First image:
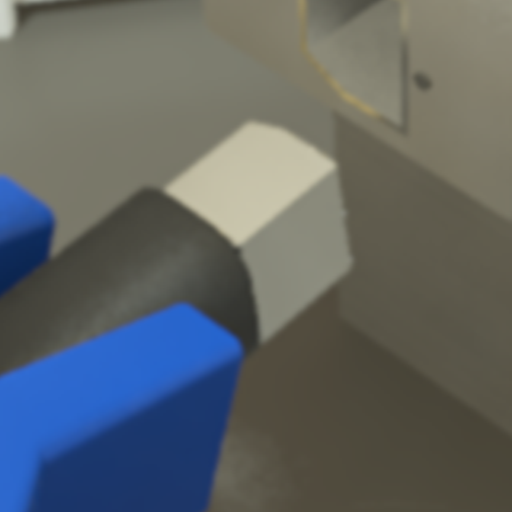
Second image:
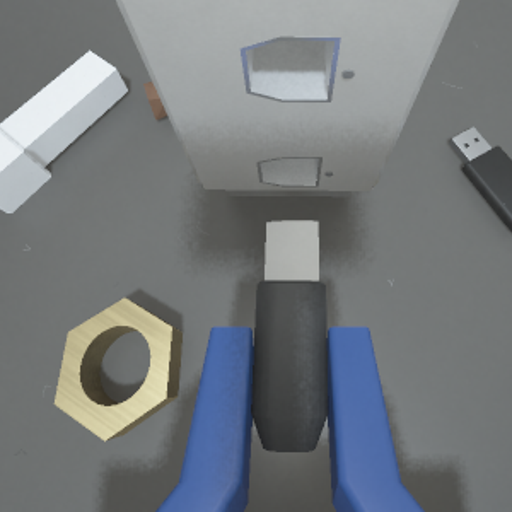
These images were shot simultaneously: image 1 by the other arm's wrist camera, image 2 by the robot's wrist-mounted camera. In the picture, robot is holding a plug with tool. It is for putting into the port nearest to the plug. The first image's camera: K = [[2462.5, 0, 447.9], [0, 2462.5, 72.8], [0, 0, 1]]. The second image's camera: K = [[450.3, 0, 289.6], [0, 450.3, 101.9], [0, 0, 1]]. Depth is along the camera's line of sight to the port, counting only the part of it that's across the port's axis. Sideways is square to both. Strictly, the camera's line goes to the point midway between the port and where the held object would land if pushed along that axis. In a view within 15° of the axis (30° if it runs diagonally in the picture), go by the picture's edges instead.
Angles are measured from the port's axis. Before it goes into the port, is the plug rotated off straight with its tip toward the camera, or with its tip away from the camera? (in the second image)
It's rotated with its tip toward the camera.

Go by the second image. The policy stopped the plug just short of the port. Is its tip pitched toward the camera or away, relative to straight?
Its tip is pitched toward the camera.

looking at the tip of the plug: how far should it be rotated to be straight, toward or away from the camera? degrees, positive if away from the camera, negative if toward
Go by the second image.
+6°

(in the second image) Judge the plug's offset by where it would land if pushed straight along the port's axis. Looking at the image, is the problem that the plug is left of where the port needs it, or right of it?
It's right of it.

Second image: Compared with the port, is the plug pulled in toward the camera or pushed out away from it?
Pushed out

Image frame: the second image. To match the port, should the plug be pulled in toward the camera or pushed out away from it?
Pulled in
